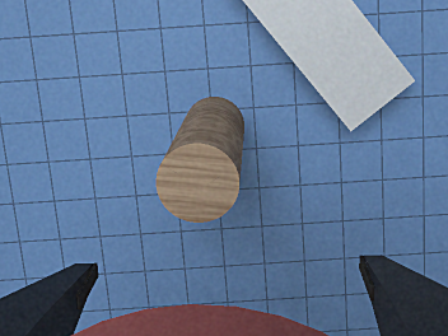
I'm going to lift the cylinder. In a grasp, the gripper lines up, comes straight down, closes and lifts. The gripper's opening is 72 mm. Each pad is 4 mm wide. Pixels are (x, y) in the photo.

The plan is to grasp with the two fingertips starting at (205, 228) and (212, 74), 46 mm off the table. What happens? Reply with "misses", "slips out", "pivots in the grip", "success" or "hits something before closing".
success
